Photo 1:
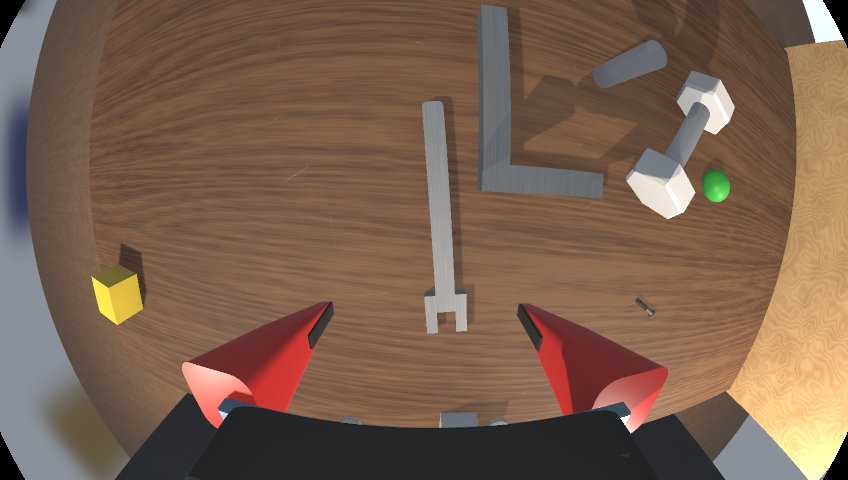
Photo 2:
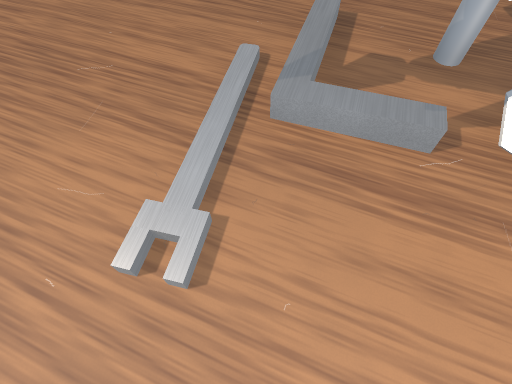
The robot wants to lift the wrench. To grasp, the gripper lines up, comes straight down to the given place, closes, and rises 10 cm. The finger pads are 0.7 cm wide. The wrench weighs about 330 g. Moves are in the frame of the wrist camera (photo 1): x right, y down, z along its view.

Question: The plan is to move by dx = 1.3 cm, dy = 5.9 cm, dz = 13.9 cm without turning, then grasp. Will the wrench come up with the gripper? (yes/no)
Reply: no
